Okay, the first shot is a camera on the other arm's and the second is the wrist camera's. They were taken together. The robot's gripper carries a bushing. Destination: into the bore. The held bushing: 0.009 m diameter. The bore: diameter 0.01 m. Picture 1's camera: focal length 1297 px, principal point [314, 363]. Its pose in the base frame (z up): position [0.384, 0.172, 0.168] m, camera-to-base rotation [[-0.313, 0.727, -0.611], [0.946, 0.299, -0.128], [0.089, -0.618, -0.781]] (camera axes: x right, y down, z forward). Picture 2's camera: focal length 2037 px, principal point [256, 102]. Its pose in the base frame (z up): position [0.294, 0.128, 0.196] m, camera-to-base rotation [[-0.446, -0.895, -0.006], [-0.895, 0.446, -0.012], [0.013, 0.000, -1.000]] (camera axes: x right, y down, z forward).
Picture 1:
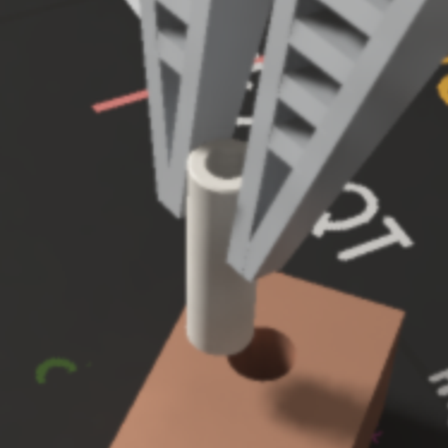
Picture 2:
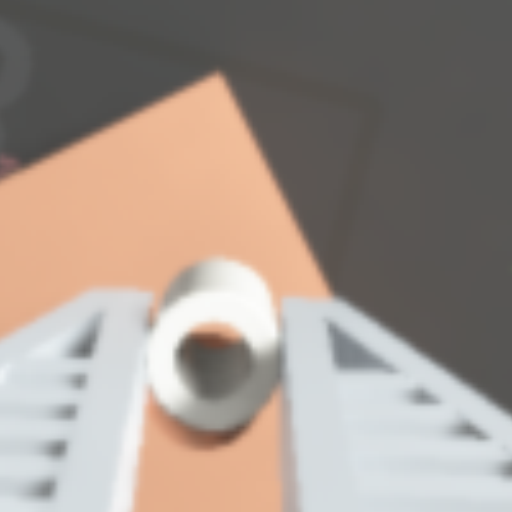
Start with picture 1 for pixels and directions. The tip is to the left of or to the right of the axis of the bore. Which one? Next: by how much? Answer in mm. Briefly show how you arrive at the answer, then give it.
Tip at [220, 329], bore at [261, 353]
Gap along the axis ≈ 10.2 mm
Pushed straight in, it lands at [217, 376]
Its miss has a component of 42.2 px to the left
Scale that way ≈ 7.09 px/mm
Offset = 42.2 / 7.09 = 6.0 mm
Answer: 6.0 mm left
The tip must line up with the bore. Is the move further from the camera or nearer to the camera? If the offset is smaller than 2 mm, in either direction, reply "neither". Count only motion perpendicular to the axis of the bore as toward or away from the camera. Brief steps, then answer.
Tip at [220, 329], bore at [261, 353]
Gap along the axis ≈ 10.2 mm
Pushed straight in, it lands at [217, 376]
Its miss has a component of 25.6 px nearer to the camera
Scale that way ≈ 5.56 px/mm
Offset = 25.6 / 5.56 = 4.6 mm
Answer: further
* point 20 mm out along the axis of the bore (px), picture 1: [270, 258]
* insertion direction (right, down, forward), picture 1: [-0.09, 0.62, 0.78]
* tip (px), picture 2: [216, 315]
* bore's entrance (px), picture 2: [203, 391]
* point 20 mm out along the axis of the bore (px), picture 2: [200, 429]
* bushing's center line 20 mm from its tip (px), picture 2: [214, 343]
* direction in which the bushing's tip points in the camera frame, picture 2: [-0.01, 0.01, 1.00]
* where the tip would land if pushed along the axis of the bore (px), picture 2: [216, 302]
